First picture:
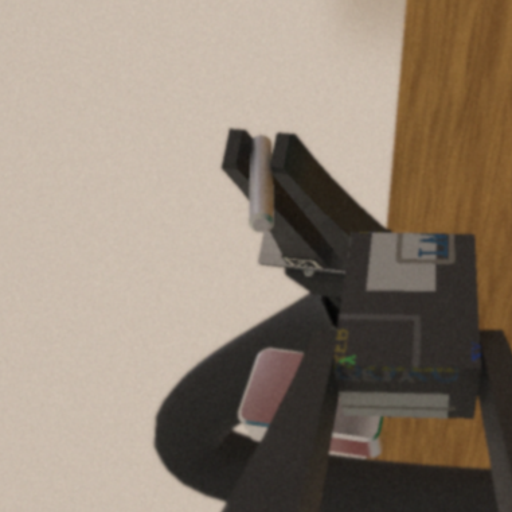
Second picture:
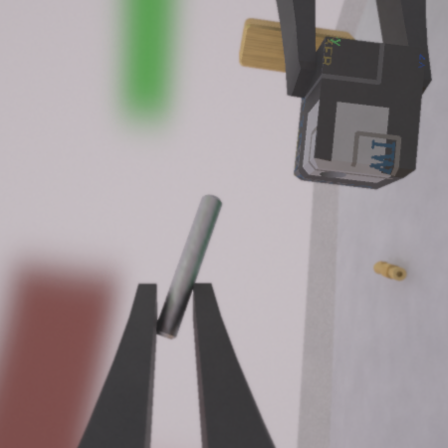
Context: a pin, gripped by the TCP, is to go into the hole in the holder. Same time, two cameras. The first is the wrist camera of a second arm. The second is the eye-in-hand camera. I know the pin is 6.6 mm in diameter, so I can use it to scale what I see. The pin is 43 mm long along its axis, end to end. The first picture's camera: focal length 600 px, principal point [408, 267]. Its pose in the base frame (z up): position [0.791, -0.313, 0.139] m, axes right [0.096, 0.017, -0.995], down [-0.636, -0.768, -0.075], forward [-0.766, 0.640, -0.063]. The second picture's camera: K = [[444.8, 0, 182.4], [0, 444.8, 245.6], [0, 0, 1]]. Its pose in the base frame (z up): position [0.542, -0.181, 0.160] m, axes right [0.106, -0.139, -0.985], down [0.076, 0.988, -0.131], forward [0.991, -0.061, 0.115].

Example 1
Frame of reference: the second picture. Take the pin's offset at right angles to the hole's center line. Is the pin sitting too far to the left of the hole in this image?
Yes
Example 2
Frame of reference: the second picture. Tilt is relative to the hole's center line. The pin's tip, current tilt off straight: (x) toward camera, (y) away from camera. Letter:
y
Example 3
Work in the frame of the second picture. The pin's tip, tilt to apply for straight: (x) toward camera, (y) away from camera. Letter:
x
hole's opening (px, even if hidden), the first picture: [389, 264]
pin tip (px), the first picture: [261, 225]
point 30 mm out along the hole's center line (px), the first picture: [395, 183]
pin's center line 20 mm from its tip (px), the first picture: [261, 183]
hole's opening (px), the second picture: [332, 174]
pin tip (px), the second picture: [213, 197]
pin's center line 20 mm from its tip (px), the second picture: [191, 259]
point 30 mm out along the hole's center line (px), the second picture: [323, 275]
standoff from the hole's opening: 10.5 mm
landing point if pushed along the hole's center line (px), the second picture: [217, 163]
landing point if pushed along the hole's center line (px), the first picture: [253, 255]
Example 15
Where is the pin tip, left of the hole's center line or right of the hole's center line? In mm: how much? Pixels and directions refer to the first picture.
33.9 mm left
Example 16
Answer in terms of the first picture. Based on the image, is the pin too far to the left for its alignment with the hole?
Yes
